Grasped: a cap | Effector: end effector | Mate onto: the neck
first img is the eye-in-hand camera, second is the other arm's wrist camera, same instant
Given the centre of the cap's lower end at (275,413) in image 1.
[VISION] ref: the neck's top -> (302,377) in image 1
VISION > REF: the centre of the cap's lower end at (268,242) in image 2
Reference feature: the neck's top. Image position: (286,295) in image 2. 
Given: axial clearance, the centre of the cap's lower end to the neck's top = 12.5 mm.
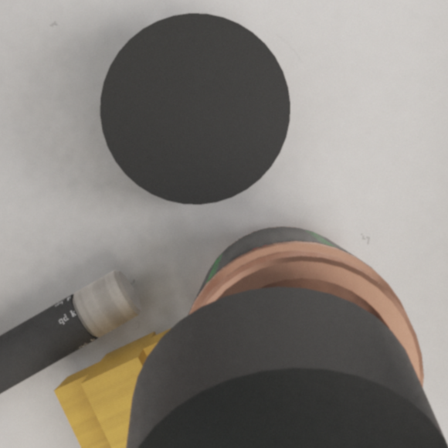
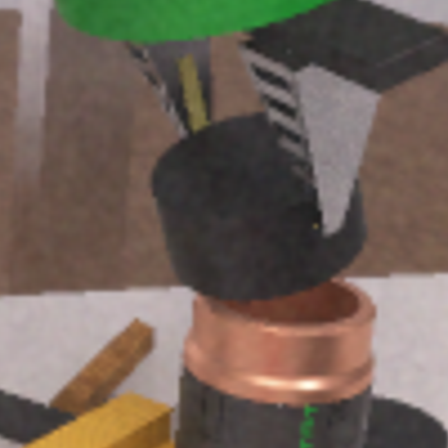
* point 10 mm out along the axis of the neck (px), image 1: (306,391)
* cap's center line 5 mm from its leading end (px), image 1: (278,432)
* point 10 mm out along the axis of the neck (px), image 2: (290,257)
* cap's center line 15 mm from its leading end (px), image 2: (257,190)
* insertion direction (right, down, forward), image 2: [-0.10, 0.93, 0.37]
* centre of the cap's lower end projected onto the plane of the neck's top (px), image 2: (262,289)
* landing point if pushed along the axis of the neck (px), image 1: (273,394)

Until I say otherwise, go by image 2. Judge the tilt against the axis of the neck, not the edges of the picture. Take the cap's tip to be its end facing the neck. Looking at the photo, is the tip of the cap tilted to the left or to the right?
To the right.

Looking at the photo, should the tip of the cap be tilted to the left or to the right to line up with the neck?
To the left.

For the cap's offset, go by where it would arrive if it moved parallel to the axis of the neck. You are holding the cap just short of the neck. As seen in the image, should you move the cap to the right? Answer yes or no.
Yes

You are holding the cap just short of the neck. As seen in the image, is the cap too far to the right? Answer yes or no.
No

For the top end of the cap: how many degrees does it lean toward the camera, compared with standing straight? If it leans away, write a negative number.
+16°

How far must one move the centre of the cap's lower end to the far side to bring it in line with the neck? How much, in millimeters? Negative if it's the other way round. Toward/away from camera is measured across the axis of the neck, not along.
-2

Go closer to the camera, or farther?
Closer.

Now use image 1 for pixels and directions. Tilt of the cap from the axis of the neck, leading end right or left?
left

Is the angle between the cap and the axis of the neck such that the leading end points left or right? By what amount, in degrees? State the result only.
3° left
